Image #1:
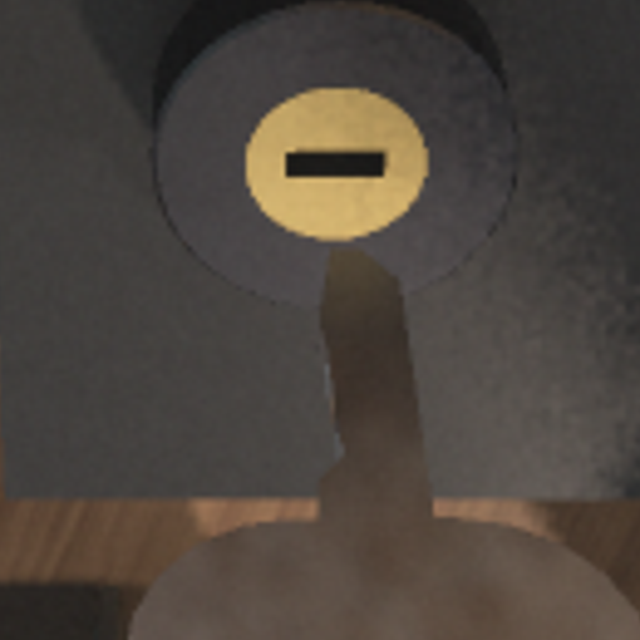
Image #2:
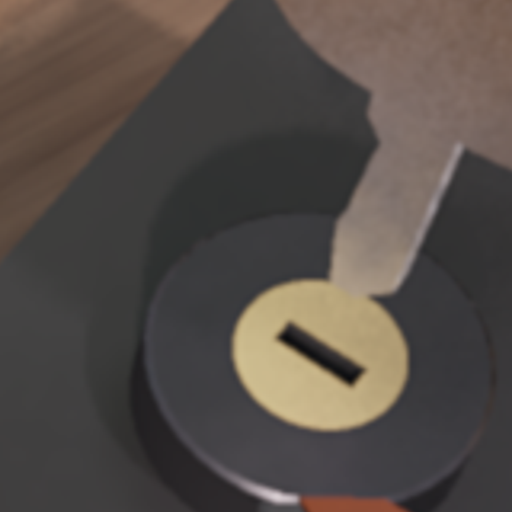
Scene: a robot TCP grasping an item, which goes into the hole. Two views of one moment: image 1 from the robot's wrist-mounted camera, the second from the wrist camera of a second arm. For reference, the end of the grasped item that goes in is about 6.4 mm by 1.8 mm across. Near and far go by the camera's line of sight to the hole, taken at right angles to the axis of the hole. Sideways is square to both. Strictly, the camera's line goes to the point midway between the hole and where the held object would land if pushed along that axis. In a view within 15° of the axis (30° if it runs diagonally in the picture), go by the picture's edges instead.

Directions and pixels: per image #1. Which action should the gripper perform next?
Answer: It's lined up and straight, so push it straight in.
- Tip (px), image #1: (344, 260)
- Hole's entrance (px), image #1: (335, 164)
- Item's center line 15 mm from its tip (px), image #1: (363, 437)
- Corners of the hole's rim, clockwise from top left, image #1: (286, 150), (385, 150), (384, 177), (286, 177)
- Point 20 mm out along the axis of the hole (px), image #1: (358, 374)
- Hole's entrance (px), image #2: (320, 354)
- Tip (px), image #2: (349, 281)
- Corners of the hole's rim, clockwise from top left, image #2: (289, 319), (368, 369), (352, 389), (272, 339)
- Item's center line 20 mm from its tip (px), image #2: (416, 120)
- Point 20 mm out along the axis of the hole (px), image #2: (382, 206)
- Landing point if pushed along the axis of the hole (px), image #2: (319, 352)
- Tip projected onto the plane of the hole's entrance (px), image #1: (334, 163)
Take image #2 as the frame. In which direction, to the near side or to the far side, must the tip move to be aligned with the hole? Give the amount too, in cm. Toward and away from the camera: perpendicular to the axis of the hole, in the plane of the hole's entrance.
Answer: 0.01 cm to the near side
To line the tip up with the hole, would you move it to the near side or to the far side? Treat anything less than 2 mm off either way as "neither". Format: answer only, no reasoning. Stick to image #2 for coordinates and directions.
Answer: neither
